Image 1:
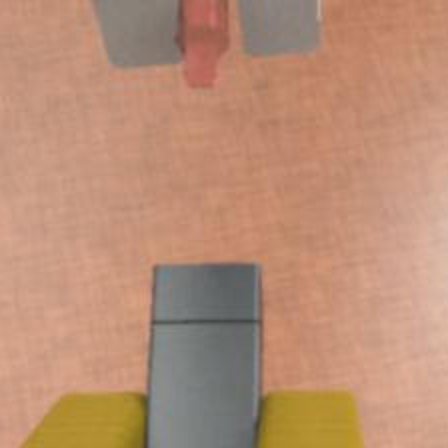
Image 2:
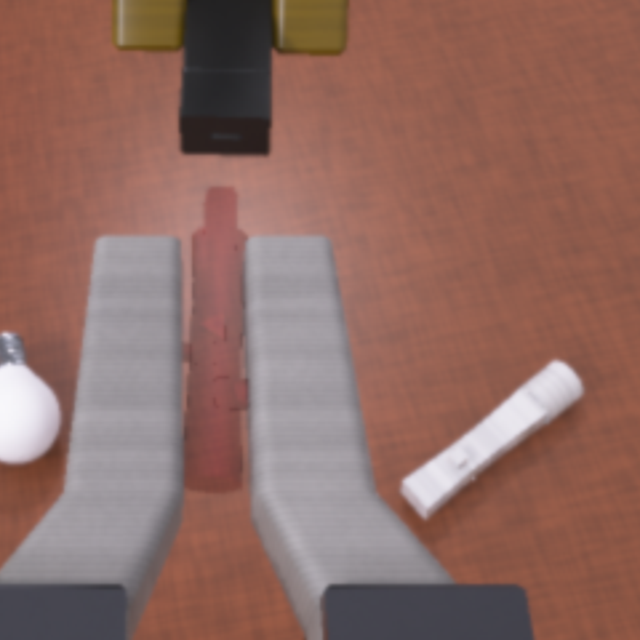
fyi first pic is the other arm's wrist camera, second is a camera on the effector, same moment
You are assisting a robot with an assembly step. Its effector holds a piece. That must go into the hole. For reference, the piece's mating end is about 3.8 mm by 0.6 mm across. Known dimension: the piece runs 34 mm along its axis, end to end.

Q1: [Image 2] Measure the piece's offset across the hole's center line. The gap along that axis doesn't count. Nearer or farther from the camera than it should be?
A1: nearer
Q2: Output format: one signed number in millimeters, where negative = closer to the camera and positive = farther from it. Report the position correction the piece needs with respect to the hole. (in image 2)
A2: 14.0
